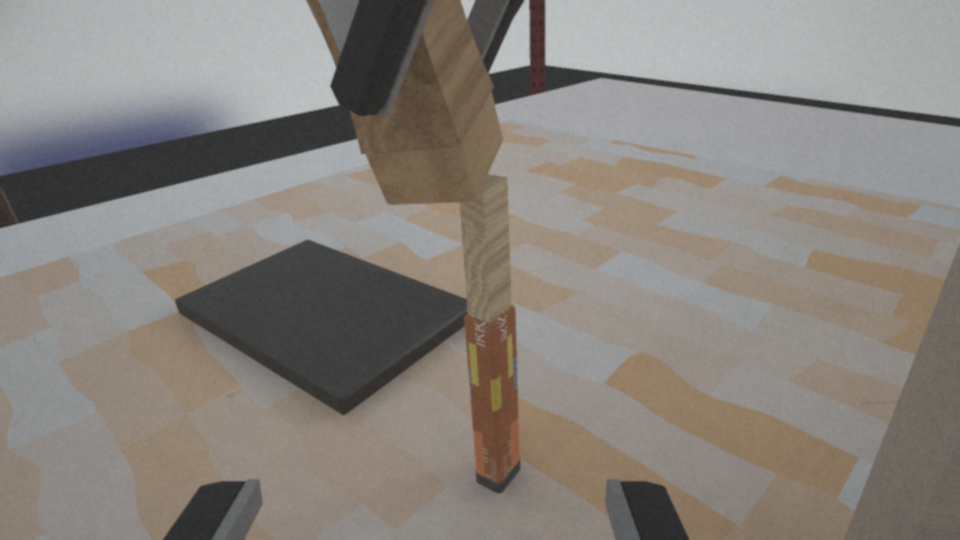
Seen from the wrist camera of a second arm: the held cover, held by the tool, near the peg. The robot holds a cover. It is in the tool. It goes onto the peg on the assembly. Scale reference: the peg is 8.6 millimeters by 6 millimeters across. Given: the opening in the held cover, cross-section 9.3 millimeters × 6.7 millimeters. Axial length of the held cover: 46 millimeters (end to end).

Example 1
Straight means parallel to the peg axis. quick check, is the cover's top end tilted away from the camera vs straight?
no
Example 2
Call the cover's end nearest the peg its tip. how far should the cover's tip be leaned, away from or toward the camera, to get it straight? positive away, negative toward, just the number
-12°
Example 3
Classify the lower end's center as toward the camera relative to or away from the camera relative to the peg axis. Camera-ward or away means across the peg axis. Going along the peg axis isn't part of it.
toward
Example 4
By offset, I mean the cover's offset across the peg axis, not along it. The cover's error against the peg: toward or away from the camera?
Toward
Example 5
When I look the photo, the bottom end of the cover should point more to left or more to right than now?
left
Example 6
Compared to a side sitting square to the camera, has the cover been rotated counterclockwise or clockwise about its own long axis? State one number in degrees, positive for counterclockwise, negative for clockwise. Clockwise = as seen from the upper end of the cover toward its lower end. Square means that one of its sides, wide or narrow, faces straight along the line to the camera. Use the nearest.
-28
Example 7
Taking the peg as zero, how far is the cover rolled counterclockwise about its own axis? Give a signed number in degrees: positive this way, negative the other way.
17
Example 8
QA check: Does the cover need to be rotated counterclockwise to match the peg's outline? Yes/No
No
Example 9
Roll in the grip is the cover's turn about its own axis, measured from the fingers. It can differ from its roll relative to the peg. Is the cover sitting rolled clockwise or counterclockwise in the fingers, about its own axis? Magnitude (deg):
clockwise, 3°
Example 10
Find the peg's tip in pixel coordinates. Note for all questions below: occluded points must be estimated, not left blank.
(483,182)
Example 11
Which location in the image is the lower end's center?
(447,170)
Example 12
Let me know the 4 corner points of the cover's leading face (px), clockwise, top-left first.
(422,144), (505,137), (476,202), (384,206)
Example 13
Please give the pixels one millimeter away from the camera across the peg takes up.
1.8
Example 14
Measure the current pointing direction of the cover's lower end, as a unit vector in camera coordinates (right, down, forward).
[0.25, 0.72, 0.65]
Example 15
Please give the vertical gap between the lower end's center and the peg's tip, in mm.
4.6 mm
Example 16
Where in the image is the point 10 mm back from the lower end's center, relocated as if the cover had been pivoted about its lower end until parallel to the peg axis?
(442,115)
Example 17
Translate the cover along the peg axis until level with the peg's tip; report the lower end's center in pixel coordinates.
(449,194)
